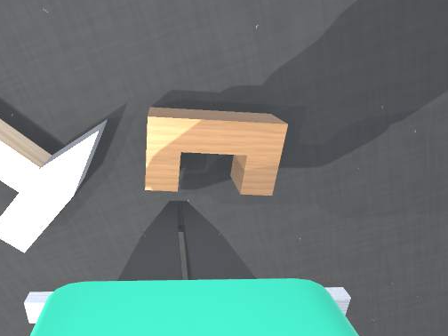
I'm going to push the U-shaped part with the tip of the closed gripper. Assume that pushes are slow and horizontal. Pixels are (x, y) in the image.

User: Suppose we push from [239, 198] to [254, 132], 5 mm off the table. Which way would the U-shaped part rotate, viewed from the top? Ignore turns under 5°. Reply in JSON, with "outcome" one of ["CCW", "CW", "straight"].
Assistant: {"outcome": "CCW"}
